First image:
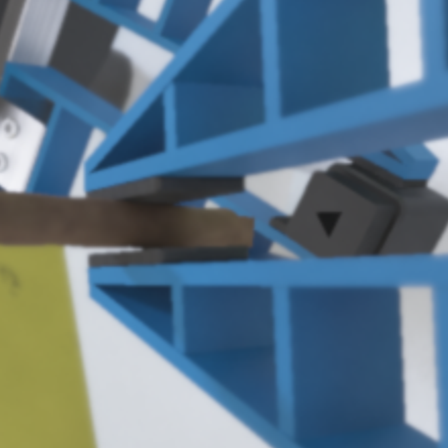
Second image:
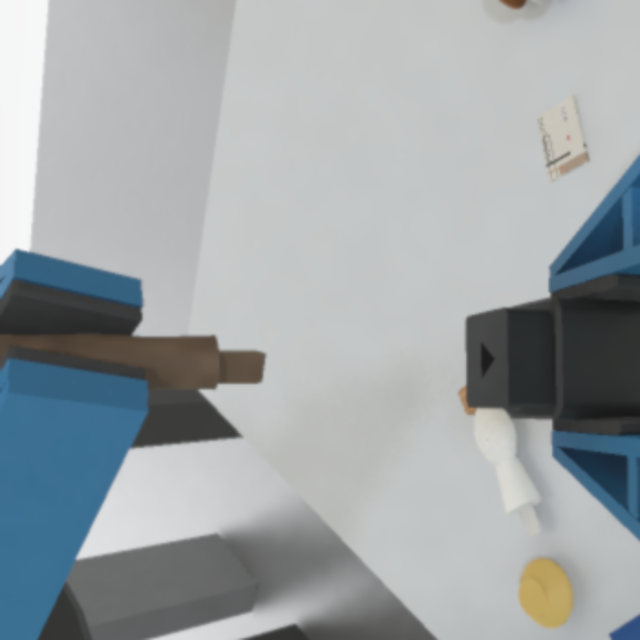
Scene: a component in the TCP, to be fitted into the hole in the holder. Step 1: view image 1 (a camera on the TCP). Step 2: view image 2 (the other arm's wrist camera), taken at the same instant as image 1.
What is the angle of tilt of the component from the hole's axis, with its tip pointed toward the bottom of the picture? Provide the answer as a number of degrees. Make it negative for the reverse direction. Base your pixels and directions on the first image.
+3
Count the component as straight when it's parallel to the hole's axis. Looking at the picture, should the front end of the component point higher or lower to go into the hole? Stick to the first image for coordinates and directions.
higher
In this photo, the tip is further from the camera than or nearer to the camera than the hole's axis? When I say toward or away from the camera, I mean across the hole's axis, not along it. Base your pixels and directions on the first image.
nearer
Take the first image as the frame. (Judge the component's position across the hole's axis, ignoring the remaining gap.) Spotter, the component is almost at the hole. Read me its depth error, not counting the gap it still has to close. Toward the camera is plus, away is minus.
+3 mm
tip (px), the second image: (262, 362)
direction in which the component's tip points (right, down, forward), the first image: [0.72, 0.02, 0.69]
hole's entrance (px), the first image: (328, 220)
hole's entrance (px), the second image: (485, 360)
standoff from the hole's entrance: 0.025 m
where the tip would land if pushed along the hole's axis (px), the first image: (345, 229)
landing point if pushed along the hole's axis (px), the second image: (475, 363)
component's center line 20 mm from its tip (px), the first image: (134, 225)
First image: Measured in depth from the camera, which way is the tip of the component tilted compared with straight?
Toward the camera
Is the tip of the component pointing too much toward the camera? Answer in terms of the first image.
Yes
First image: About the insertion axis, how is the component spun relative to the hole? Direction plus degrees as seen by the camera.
CCW 23°
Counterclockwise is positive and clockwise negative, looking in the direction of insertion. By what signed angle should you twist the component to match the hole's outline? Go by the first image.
-23°
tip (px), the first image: (246, 231)
